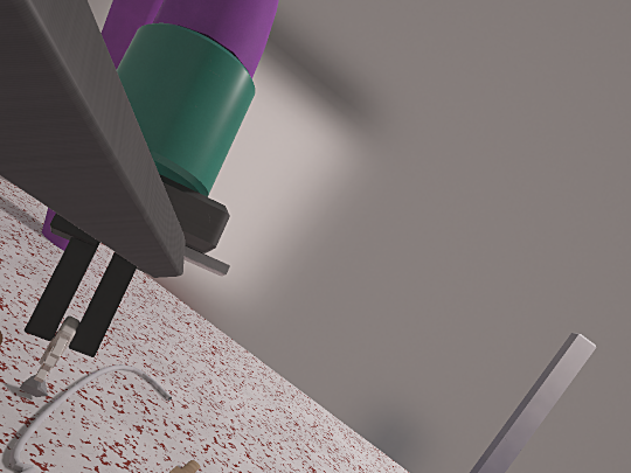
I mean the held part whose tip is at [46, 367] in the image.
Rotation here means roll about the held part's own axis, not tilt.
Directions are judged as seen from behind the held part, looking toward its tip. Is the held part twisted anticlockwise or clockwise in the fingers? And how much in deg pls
Anticlockwise, 6°

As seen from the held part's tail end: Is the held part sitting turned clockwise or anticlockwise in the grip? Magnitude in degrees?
Anticlockwise, 6°

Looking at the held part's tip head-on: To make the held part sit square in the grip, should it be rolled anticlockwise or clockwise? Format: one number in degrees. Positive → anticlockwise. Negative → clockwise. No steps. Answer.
6

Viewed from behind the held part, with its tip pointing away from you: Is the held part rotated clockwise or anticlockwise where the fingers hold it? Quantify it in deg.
Anticlockwise, 6°
